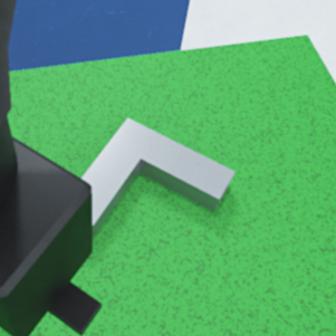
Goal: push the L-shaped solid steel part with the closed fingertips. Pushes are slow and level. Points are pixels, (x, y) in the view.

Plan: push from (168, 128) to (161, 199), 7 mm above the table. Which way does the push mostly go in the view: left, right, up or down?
down

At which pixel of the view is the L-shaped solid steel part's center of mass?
(140, 174)

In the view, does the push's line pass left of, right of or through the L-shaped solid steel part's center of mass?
Right of it

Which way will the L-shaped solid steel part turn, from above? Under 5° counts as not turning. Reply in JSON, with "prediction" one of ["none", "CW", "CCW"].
{"prediction": "CW"}
